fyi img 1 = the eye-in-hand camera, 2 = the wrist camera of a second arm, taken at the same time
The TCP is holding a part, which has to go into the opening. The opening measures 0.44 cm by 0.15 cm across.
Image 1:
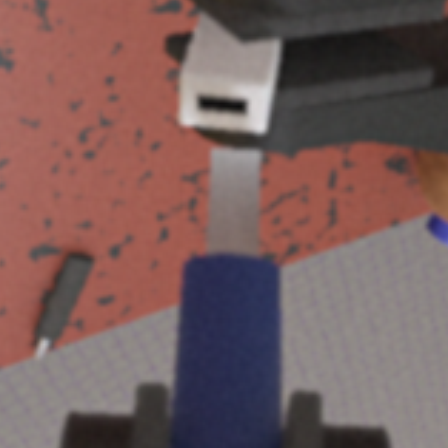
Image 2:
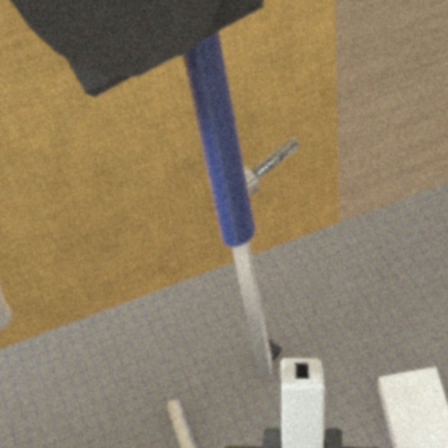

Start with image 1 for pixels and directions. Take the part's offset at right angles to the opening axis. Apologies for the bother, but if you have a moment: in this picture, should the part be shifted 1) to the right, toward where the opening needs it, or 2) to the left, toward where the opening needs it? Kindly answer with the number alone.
2
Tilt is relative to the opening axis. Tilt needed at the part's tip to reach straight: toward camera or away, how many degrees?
Away, 8°
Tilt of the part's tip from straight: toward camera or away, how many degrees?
Toward, 8°
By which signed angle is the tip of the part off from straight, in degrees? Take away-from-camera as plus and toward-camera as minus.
-8°
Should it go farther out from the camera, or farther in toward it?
Farther in toward the camera, 3.8 mm.
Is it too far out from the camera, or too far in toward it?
Too far out from the camera, 3.8 mm.
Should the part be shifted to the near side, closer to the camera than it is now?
Yes
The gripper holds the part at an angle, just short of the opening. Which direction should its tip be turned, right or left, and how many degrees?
Right, 6 degrees
